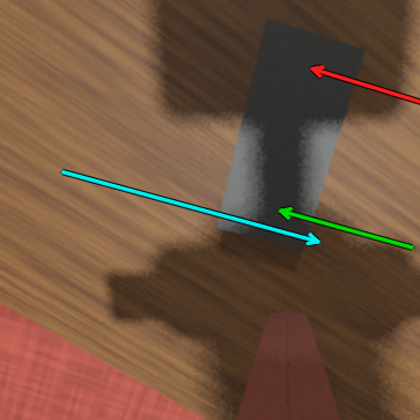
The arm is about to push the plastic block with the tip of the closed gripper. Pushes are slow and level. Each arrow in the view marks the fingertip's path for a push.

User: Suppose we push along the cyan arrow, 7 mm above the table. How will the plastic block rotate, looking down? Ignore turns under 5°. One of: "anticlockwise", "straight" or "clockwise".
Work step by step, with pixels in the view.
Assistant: The push goes from (63, 172) to (317, 241).
In the view, it goes mostly right.
The center of mass is at (286, 141).
The push's line passes below the center of mass.
Pushing right, below the center of mass, turns it counterclockwise.
Answer: anticlockwise
